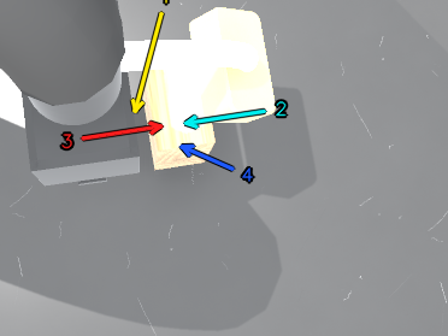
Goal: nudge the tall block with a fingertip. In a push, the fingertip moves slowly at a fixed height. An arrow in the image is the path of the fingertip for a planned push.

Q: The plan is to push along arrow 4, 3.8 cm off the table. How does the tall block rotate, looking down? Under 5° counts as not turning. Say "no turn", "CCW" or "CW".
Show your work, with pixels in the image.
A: The push goes from (232, 168) to (182, 146).
In the image, it goes mostly left.
The center of mass is at (175, 115).
The push's line passes below the center of mass.
Pushing left, below the center of mass, turns it clockwise.
Answer: CW
